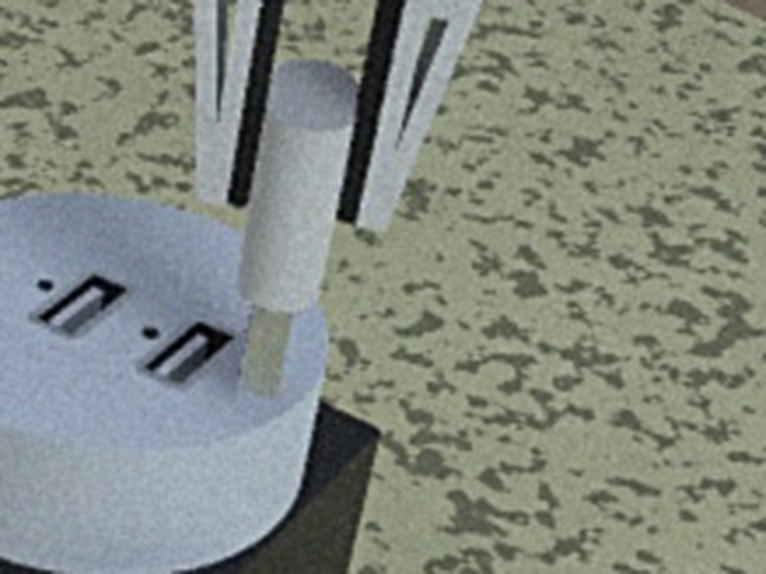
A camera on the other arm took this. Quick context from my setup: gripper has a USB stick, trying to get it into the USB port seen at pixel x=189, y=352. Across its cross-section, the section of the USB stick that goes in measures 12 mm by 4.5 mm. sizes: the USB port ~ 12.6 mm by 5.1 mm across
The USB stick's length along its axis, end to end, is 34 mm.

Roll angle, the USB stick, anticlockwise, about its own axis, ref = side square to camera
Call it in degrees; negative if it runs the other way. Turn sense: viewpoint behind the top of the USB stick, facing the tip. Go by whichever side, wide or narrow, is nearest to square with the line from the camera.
2
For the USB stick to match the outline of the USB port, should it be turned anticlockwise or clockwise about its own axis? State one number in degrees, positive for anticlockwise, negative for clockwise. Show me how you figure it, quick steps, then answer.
Across its tip, its midline runs from (241, 361) to (280, 368)
Matched to the USB port, that would run from (243, 357) to (278, 372)
So it's rolled about 25° anticlockwise
Final answer: -25
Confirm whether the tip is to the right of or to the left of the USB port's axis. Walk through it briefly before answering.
Tip at (261, 365), USB port at (189, 352)
Gap along the axis ≈ 2.0 mm
Pushed straight in, it lands at (258, 379)
Its miss has a component of 72.5 px to the right
Scale that way ≈ 8.81 px/mm
Offset = 72.5 / 8.81 = 8.2 mm
Final answer: right
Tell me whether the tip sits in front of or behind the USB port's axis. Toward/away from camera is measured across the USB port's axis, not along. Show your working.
Tip at (261, 365), USB port at (189, 352)
Gap along the axis ≈ 2.0 mm
Pushed straight in, it lands at (258, 379)
Its miss has a component of 15.2 px toward the viewer
Scale that way ≈ 5.0 px/mm
Offset = 15.2 / 5.0 = 3.0 mm
Final answer: in front
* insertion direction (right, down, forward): [-0.08, 0.78, 0.62]
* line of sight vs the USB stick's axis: 56°
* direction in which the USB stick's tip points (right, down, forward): [-0.08, 0.78, 0.62]
